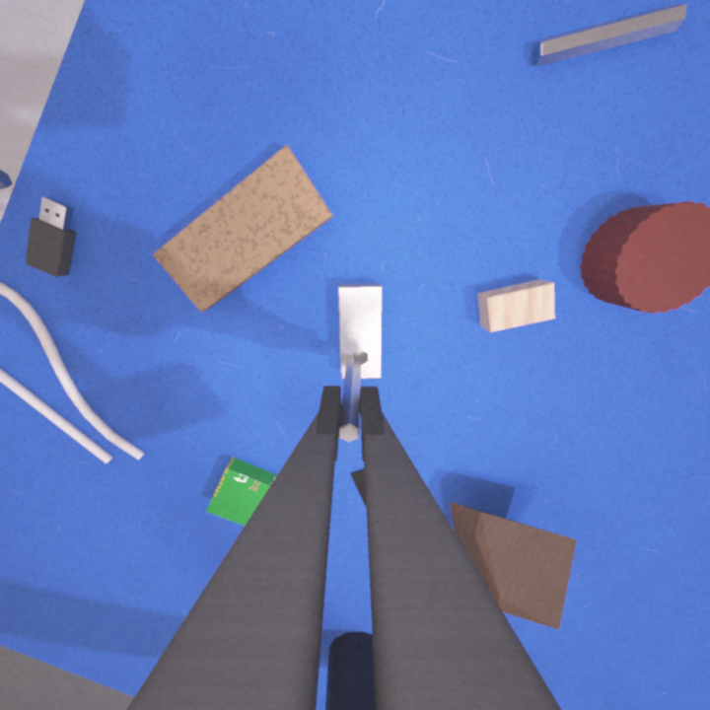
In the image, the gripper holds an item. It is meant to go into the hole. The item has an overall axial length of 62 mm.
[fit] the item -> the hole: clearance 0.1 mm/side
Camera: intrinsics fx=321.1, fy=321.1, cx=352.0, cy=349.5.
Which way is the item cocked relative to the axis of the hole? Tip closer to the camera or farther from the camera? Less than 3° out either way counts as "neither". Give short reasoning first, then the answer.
If it were straight, the item would be seen about 22° from end-on
It's seen about 27° from end-on
Its tail end leans 27 - 22 = 5° farther from the camera, so its tip points closer to the camera
=> Closer

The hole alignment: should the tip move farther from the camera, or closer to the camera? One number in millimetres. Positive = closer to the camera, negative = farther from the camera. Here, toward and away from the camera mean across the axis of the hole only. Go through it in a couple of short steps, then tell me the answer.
Tip at (353, 364), hole at (360, 357)
Gap along the axis ≈ 1.5 mm
Pushed straight in, it lands at (353, 363)
Its miss has a component of 5.5 px farther from the camera
Scale that way ≈ 1.6 px/mm
Offset = 5.5 / 1.6 = 3.4 mm
=> 3.4

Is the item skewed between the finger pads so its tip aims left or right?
Right

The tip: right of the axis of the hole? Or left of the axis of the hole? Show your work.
Tip at (353, 364), hole at (360, 357)
Gap along the axis ≈ 1.5 mm
Pushed straight in, it lands at (353, 363)
Its miss has a component of 7.0 px left
Scale that way ≈ 1.72 px/mm
Offset = 7.0 / 1.72 = 4.1 mm
=> Left
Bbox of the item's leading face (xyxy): [347, 358, 360, 370]
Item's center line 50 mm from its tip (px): (350, 416)
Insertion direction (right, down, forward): [0.00, -0.33, 0.94]
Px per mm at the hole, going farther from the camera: 1.6
